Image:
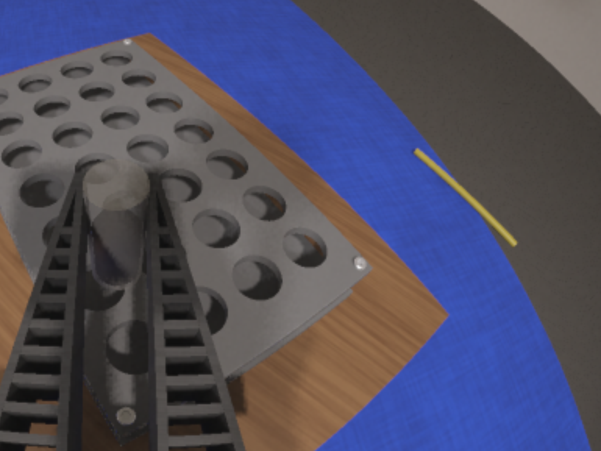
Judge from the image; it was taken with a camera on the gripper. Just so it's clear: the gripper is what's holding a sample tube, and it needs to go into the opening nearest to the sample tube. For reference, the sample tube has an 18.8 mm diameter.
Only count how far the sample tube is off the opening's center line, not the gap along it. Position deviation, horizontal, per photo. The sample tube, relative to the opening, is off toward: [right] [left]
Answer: Right
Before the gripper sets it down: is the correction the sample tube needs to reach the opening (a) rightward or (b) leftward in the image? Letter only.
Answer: b
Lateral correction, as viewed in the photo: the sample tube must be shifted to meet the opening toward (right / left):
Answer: Left
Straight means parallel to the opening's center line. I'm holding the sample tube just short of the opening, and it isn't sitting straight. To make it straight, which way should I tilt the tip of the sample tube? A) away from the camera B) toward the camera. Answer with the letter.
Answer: B
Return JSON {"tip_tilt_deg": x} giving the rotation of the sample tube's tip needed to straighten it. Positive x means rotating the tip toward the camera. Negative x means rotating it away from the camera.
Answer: {"tip_tilt_deg": 3}
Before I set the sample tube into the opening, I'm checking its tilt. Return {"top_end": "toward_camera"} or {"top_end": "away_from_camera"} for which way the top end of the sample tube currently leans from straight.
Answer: {"top_end": "toward_camera"}
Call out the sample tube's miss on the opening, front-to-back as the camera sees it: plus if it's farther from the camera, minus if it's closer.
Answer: +1.1 mm
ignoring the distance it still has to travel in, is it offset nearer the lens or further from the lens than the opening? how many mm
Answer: further from the lens, 1.1 mm
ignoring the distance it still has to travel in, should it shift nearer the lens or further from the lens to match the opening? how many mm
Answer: nearer the lens, 1.1 mm
